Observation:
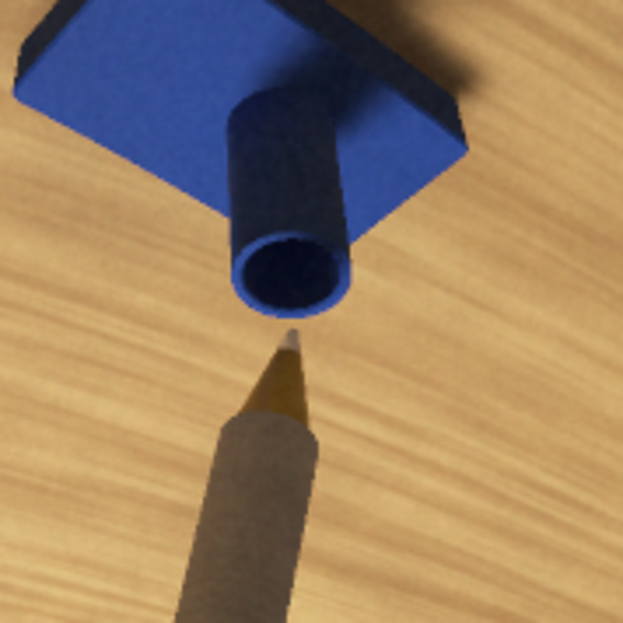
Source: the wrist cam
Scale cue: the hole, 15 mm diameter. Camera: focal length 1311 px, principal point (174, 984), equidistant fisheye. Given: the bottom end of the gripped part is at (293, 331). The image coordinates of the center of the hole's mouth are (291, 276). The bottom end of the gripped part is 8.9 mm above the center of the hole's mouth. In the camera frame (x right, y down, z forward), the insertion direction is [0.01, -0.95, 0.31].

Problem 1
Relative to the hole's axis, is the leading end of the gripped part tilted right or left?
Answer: right

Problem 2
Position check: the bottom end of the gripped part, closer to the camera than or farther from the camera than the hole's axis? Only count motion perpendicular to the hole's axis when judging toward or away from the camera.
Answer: farther

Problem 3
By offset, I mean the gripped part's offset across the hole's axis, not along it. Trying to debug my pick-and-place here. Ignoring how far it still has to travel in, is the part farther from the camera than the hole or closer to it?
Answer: Farther

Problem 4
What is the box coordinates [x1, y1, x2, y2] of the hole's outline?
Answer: [243, 240, 340, 310]

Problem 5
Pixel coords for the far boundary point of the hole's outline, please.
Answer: (294, 310)

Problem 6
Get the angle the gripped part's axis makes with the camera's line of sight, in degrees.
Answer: 46 deg

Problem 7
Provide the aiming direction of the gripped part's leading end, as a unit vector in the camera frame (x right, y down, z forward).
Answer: [0.20, -0.95, 0.26]

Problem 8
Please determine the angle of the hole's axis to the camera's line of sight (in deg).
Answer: 41 deg

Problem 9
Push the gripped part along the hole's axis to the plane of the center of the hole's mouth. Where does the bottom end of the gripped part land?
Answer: (291, 293)

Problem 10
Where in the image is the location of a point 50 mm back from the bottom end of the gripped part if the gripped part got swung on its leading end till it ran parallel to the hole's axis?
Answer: (310, 592)

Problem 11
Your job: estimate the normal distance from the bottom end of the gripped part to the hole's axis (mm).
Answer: 3.6 mm
